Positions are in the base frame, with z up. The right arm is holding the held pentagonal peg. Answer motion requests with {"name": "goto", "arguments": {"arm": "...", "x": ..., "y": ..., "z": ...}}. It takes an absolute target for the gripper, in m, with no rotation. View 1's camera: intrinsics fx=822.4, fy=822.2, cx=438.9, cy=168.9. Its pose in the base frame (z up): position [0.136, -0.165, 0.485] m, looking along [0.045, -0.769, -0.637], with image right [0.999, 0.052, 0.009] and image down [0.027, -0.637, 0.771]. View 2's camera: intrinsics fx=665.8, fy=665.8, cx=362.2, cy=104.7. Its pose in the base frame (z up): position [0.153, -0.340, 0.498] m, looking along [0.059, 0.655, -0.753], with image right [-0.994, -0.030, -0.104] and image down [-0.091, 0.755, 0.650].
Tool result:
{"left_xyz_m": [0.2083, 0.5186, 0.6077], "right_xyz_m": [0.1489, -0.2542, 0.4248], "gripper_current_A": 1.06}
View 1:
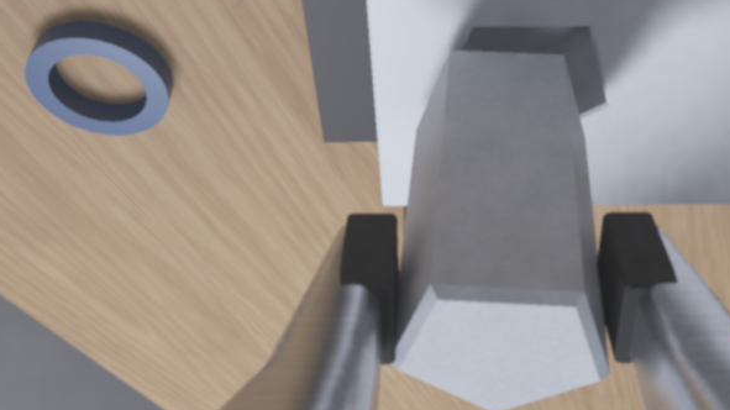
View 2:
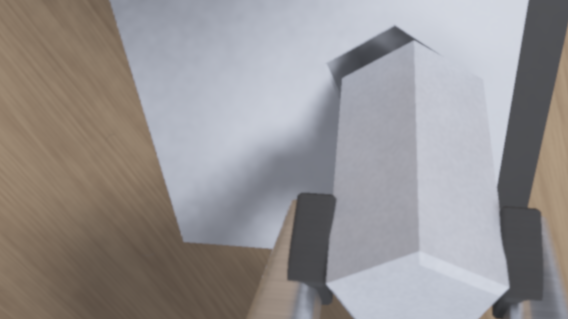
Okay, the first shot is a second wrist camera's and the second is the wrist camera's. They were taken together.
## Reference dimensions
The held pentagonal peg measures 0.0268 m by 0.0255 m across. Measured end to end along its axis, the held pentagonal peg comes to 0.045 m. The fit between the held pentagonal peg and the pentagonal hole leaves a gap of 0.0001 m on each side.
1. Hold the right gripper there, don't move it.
{"name": "goto", "arguments": {"arm": "right", "x": 0.1489, "y": -0.2542, "z": 0.4248}}

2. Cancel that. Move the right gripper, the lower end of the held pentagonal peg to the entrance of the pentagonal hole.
{"name": "goto", "arguments": {"arm": "right", "x": 0.1526, "y": -0.2522, "z": 0.4216}}

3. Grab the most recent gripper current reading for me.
1.06 A
